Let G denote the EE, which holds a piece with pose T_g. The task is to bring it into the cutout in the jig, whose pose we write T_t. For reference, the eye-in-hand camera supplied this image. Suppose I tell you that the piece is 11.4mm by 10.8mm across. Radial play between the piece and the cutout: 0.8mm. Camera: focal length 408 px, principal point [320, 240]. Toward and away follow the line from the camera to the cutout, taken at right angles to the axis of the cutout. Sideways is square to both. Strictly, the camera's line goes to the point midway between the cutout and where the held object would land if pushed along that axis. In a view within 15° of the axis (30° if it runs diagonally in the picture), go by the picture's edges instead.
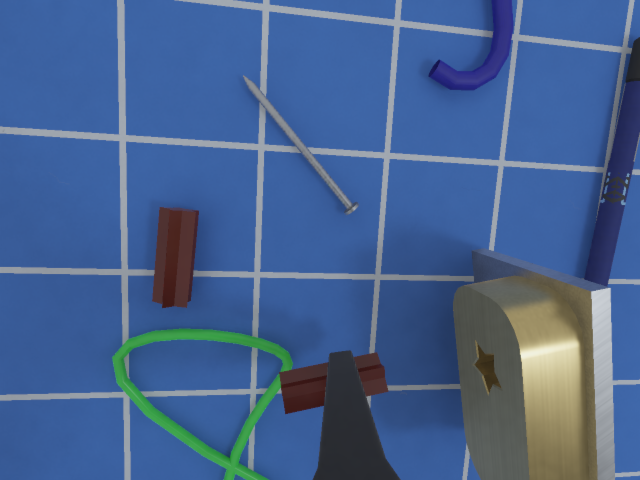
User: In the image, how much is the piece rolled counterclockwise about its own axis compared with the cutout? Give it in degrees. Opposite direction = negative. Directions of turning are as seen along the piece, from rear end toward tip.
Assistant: -10
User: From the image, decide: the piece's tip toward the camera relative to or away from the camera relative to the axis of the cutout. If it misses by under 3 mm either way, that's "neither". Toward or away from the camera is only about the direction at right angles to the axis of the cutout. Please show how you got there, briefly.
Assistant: Tip at [381, 373], cutout at [485, 368]
Gap along the axis ≈ 27.3 mm
Pushed straight in, it lands at [470, 354]
Its miss has a component of 9.8 px away from the camera
Scale that way ≈ 1.48 px/mm
Offset = 9.8 / 1.48 = 6.6 mm
=> Away
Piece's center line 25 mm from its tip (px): [295, 391]
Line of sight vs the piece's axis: 79 deg
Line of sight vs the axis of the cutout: 65 deg
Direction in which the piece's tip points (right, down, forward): [0.98, -0.17, 0.12]
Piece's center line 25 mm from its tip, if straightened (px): [295, 391]
